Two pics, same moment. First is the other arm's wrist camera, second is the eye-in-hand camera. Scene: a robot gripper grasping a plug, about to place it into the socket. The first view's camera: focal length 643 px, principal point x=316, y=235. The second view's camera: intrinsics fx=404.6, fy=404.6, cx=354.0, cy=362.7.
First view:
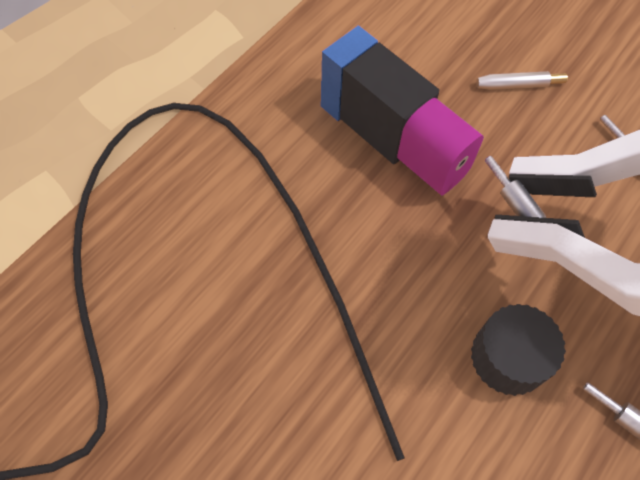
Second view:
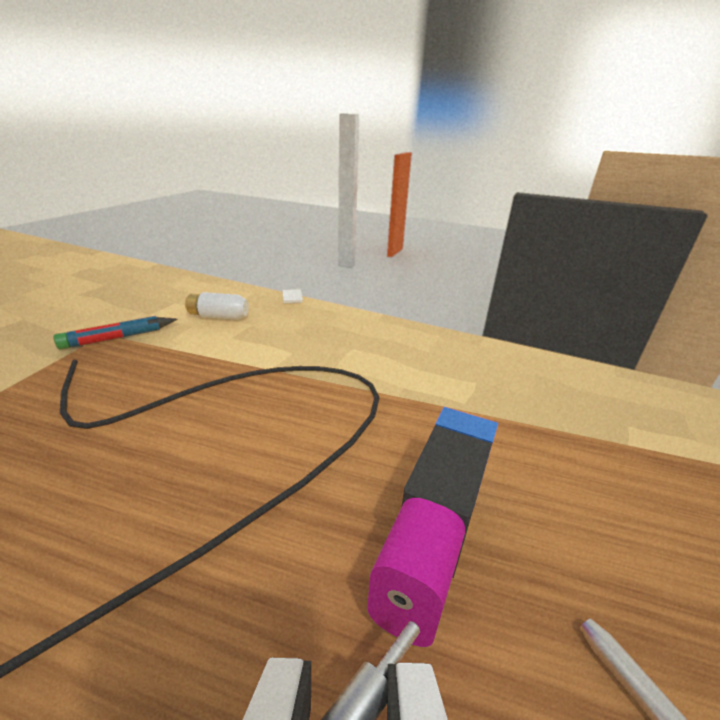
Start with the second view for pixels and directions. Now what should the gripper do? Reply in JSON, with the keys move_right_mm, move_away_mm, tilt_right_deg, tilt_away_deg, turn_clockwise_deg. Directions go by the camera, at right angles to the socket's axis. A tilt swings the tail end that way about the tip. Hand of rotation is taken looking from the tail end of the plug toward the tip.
{"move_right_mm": -6.9, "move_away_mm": 6.5, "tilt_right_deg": 15, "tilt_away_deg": -2, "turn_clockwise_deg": 0}
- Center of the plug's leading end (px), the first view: x=487, y=158
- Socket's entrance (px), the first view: x=461, y=163
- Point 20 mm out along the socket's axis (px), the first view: x=493, y=189
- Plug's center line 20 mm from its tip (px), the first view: x=512, y=190
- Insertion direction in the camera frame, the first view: [-0.68, -0.66, 0.32]
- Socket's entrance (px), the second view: x=400, y=599
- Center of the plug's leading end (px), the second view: x=415, y=625
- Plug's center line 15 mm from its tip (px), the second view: x=384, y=669
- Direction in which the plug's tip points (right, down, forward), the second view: [0.66, -0.39, 0.64]
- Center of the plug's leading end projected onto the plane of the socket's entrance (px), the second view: x=423, y=600
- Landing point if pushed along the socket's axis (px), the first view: x=474, y=147
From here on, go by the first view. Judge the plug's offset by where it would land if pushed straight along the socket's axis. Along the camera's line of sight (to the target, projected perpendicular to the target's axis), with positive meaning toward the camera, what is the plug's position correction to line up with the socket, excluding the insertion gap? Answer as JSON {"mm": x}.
{"mm": -0.9}
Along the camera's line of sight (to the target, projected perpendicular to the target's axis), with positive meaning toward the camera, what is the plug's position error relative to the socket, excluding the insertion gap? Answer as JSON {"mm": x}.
{"mm": 0.9}
